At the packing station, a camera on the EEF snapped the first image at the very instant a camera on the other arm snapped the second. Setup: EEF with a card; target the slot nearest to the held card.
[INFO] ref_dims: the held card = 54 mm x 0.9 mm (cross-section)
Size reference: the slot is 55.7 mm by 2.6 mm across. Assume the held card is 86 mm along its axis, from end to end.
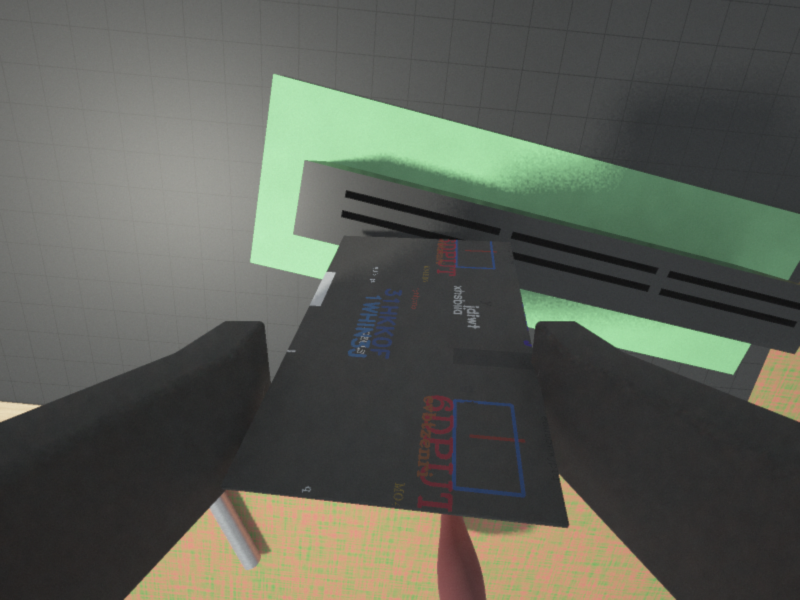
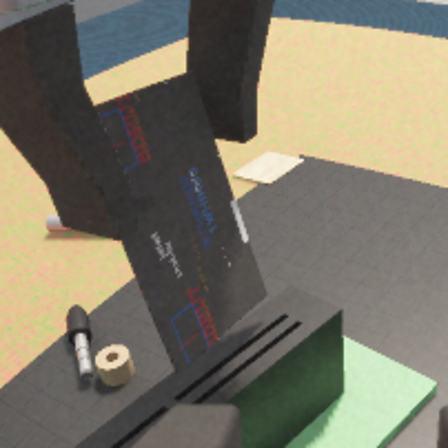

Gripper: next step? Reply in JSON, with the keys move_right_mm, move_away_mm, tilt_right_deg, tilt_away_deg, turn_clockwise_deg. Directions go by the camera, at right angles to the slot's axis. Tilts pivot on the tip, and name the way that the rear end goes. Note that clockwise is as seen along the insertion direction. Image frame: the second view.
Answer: {"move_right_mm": 1.4, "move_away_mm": 1.0, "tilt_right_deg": 10, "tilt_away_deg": -17, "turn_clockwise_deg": 14}
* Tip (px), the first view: [425, 239]
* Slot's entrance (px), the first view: [418, 232]
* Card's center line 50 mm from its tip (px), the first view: [409, 345]
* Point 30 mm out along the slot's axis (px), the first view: [422, 249]
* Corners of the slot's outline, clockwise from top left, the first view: [342, 209], [495, 247], [492, 254], [340, 217]
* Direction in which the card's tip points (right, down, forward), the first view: [0.12, -0.60, 0.79]
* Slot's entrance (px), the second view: [234, 354]
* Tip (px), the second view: [225, 332]
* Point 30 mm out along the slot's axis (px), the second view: [221, 286]
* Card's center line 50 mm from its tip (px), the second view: [174, 195]
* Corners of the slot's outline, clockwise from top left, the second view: [173, 398], [284, 313], [289, 316], [178, 401]
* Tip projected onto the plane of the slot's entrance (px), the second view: [230, 357]
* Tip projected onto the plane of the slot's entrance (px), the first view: [423, 233]
